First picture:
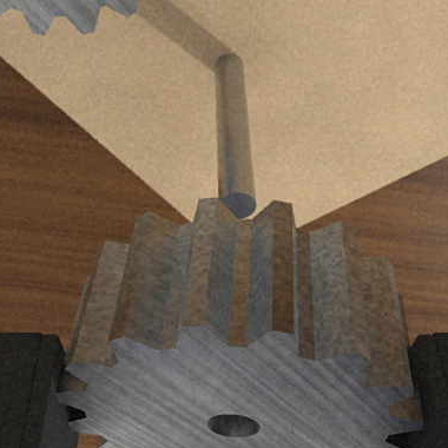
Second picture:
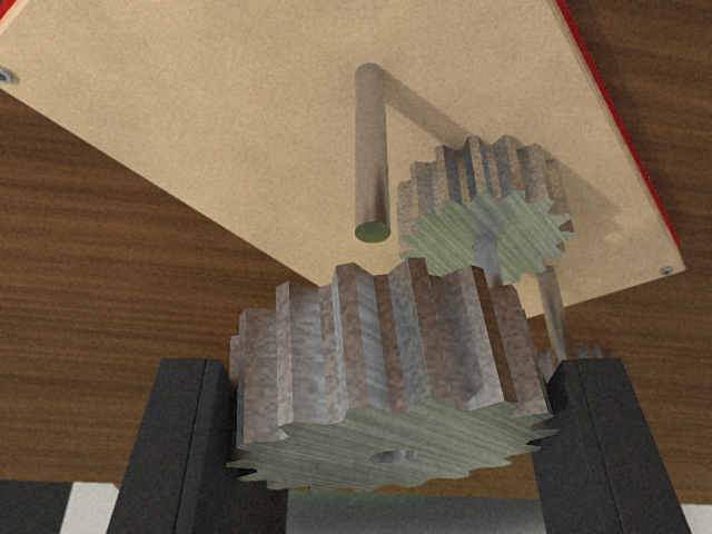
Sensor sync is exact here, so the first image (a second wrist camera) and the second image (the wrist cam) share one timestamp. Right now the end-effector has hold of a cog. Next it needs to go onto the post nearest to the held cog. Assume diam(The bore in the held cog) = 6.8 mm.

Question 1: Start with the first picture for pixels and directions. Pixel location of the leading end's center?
(239, 308)

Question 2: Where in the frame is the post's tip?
(237, 206)

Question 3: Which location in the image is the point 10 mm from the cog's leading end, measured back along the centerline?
(236, 368)

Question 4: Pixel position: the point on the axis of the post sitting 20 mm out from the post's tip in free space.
(243, 300)

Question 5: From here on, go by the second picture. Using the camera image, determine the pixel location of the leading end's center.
(378, 338)

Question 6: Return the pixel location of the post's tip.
(372, 232)

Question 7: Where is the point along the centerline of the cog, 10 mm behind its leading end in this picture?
(386, 399)

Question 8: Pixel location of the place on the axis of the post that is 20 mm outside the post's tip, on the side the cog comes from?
(374, 332)

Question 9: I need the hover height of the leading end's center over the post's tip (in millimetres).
21.2

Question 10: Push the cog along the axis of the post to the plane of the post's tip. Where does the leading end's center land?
(375, 232)

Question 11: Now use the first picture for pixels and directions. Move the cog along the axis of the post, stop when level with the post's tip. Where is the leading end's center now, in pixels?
(234, 206)

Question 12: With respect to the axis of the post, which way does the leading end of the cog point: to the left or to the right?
right

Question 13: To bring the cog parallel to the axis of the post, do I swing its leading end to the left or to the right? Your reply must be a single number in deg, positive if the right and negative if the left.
-5

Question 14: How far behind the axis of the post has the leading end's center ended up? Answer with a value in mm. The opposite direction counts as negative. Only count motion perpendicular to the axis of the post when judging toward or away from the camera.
0.1
